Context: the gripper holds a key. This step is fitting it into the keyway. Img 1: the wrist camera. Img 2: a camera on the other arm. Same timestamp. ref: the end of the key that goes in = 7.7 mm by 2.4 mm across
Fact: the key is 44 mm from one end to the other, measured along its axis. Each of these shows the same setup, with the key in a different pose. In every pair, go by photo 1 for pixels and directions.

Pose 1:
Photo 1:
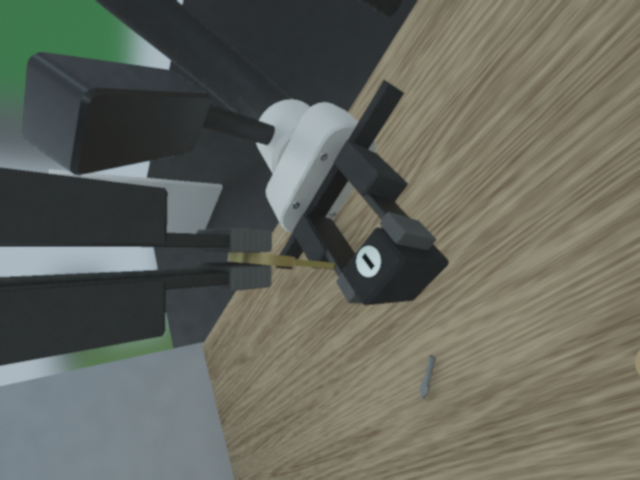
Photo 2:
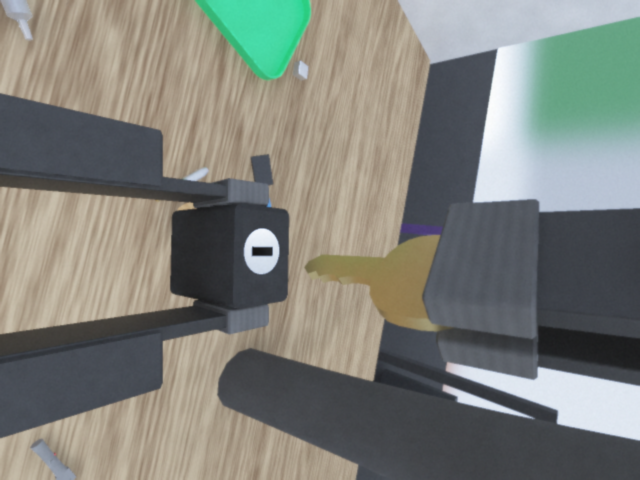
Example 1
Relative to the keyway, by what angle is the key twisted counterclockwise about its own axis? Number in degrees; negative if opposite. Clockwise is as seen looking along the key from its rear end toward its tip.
44
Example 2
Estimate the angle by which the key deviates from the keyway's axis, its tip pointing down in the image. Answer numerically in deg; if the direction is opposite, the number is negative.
3
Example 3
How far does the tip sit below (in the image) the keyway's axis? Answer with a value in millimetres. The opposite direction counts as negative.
2.6
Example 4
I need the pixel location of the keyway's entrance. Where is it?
(368, 261)
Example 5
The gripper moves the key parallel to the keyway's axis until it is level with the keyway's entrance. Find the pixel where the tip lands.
(363, 266)
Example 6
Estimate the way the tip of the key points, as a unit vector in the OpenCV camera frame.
[0.78, 0.12, 0.62]

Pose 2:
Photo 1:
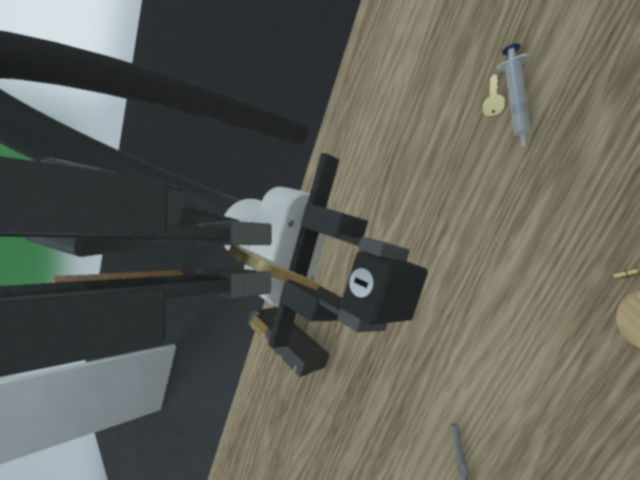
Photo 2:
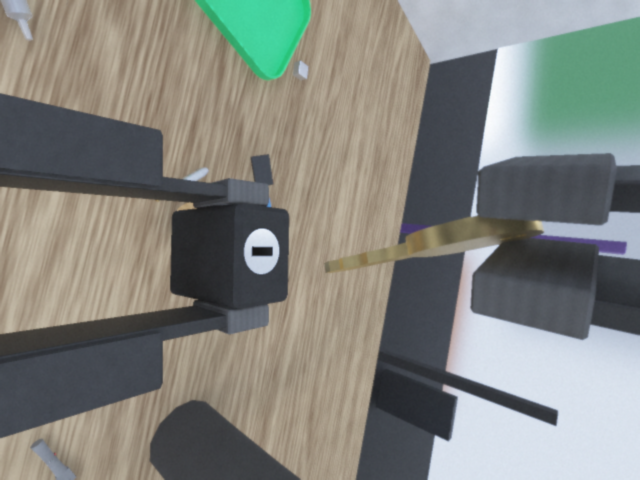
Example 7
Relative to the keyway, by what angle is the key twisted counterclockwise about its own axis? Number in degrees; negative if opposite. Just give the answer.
-1
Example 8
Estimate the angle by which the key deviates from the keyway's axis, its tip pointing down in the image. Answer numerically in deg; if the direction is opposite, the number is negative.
12
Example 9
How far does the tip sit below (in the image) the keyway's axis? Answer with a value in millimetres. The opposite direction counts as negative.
2.3
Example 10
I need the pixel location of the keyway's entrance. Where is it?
(361, 282)
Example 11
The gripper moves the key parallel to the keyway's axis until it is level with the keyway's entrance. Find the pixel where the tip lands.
(354, 287)
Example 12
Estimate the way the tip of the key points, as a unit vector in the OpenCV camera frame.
[0.58, 0.34, 0.74]
